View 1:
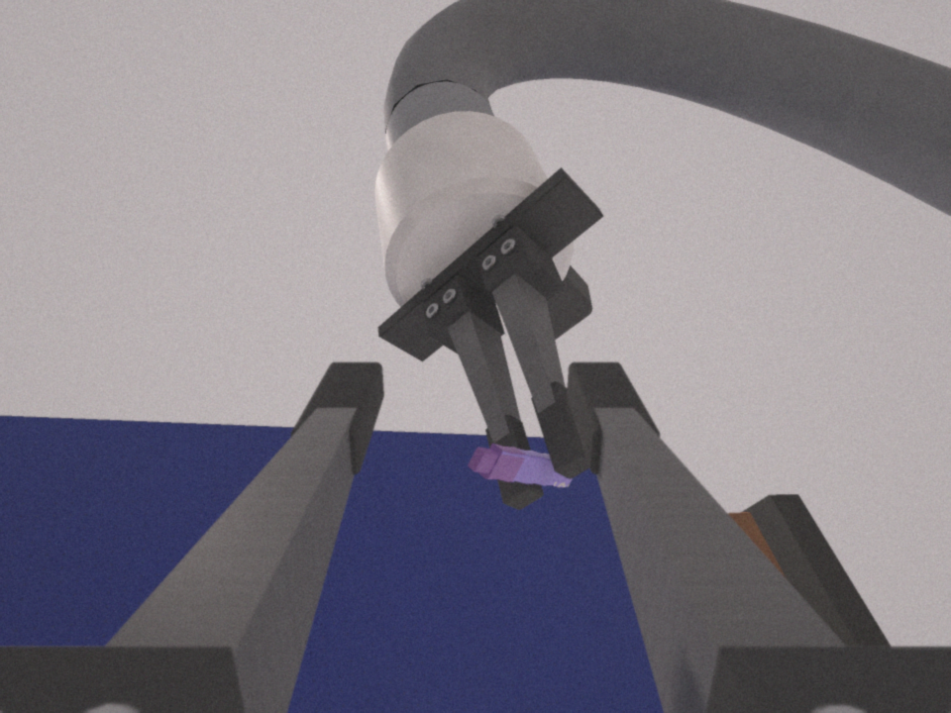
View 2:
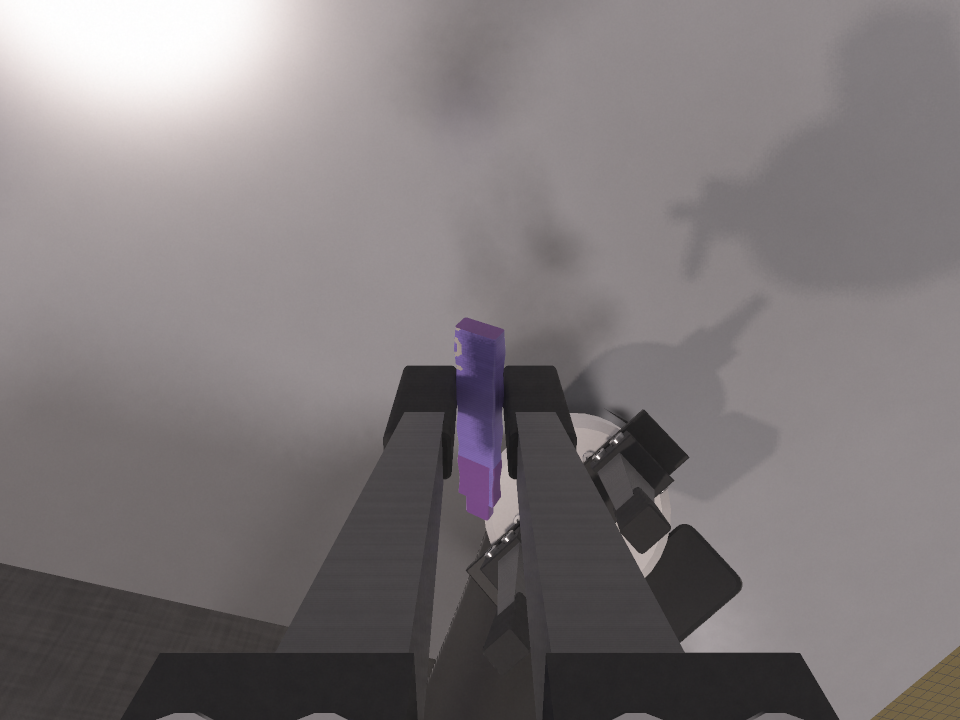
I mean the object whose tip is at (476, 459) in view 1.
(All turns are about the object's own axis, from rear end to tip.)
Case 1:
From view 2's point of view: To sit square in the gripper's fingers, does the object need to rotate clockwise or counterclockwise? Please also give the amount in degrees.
Counterclockwise, 30°
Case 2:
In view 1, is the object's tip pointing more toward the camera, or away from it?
Toward
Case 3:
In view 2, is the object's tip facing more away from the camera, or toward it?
Away
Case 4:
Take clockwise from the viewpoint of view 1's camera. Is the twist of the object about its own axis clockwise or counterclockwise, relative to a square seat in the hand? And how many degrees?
Counterclockwise, 30°
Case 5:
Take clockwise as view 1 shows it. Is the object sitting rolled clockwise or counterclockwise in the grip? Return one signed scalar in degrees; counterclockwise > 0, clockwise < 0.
30
